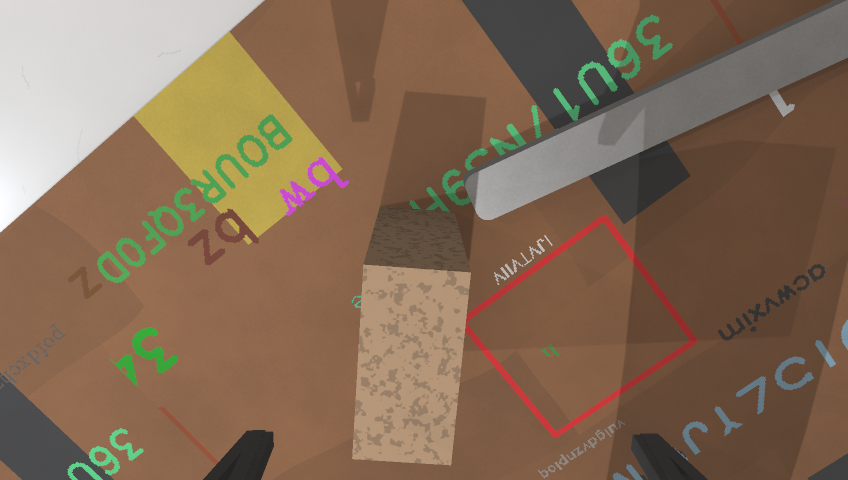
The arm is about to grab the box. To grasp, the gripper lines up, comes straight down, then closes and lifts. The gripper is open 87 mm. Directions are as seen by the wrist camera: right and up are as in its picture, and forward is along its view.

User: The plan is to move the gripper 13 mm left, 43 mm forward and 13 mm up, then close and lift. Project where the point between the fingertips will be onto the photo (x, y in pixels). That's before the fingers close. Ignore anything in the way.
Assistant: (406, 352)

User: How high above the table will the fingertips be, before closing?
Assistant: 79 mm

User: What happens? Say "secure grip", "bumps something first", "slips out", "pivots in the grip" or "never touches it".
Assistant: secure grip
